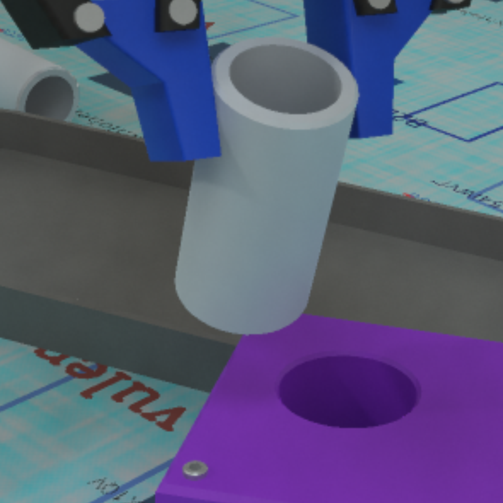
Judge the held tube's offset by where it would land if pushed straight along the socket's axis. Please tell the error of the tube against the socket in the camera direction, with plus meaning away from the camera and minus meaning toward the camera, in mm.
-7 mm
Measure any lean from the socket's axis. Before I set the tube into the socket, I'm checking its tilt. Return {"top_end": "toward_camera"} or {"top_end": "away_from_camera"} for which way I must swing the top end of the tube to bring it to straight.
{"top_end": "away_from_camera"}
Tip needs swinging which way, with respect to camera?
Toward the camera.
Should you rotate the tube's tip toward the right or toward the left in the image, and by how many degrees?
Toward the right, 7°
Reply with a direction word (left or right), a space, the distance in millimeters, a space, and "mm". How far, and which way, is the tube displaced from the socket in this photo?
left 21 mm
